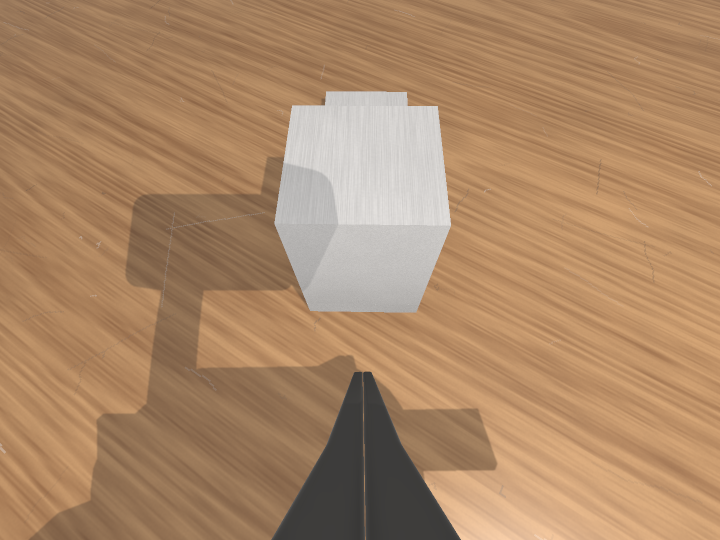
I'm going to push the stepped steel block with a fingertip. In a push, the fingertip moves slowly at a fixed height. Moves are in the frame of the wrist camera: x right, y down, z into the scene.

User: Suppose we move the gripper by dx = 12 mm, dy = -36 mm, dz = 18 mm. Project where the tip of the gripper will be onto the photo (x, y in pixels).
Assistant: [393, 277]

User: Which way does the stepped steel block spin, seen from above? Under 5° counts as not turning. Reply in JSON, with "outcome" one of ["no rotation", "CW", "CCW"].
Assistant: {"outcome": "CCW"}

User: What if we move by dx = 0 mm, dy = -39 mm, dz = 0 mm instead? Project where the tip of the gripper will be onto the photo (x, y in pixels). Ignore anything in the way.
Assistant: [362, 270]
